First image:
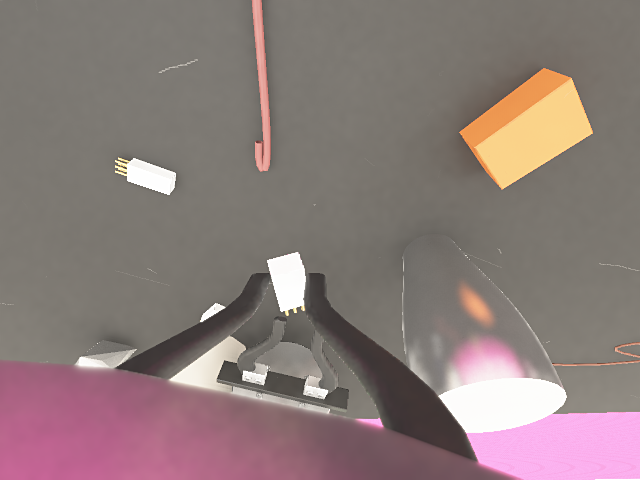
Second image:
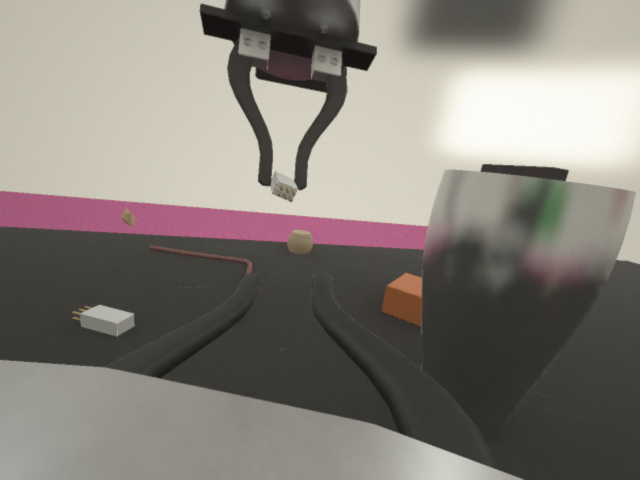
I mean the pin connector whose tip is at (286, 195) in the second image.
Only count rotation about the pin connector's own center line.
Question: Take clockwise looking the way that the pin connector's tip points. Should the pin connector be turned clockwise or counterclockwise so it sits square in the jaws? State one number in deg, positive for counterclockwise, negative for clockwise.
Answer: -18

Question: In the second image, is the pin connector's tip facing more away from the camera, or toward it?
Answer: toward

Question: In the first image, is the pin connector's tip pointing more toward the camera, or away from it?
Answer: away

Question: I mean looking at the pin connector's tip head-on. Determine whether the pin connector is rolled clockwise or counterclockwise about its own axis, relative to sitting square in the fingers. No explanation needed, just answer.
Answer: clockwise
